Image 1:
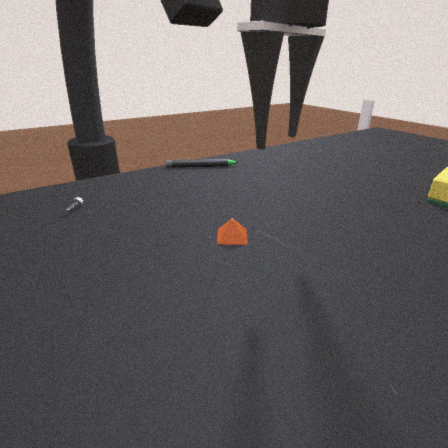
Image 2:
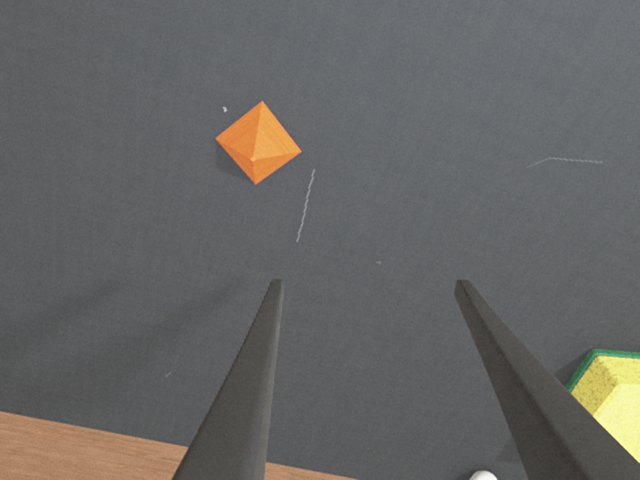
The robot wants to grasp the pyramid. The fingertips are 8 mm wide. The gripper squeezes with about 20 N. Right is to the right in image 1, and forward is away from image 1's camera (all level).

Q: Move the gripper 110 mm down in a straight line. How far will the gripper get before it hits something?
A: About 95 mm
